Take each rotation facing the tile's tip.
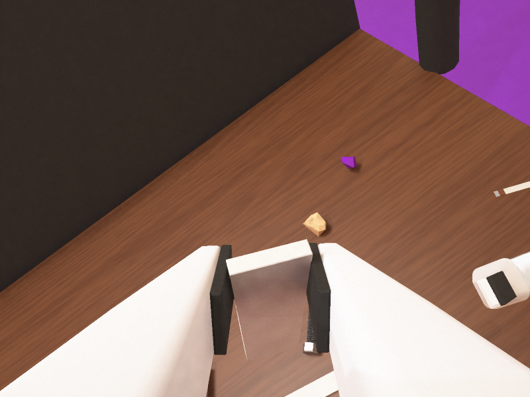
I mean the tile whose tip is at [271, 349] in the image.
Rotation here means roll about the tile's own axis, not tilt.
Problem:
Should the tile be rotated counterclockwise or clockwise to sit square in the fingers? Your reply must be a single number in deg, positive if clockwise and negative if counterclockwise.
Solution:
-14.6
